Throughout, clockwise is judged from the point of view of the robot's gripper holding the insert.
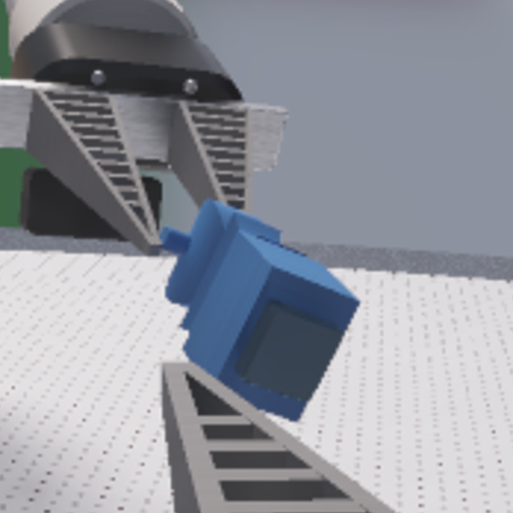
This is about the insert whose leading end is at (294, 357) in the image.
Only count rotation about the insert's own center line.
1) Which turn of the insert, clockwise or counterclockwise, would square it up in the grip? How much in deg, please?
16° clockwise
